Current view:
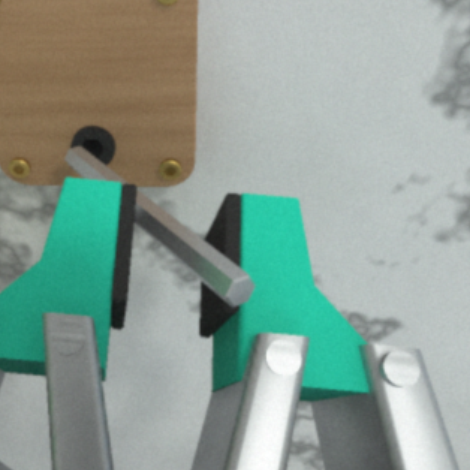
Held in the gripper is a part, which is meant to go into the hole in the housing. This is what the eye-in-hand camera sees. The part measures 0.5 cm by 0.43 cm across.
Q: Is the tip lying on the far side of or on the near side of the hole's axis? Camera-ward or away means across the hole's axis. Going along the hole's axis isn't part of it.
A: near side

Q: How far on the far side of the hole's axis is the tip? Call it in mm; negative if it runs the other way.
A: -1.4

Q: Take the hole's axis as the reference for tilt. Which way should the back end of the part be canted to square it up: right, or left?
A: It should be canted left.

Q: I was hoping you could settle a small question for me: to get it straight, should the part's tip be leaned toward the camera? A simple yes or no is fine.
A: Yes

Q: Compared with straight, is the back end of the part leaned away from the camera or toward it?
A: Toward the camera
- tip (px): [75, 156]
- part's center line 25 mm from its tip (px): [130, 201]
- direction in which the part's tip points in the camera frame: [-0.45, -0.39, 0.81]
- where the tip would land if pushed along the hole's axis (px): [81, 139]
